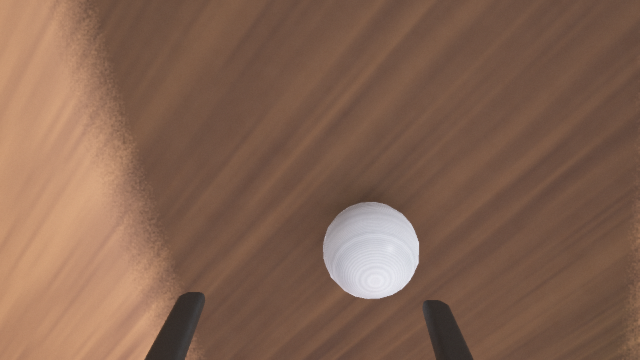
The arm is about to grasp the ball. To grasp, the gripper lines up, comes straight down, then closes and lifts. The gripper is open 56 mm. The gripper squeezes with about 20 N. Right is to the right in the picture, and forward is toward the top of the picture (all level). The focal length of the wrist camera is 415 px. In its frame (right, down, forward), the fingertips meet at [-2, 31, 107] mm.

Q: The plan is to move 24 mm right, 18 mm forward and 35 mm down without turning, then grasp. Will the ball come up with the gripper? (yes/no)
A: no

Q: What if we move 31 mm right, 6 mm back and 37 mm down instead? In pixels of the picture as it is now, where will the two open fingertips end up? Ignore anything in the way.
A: [327, 236] and [490, 241]
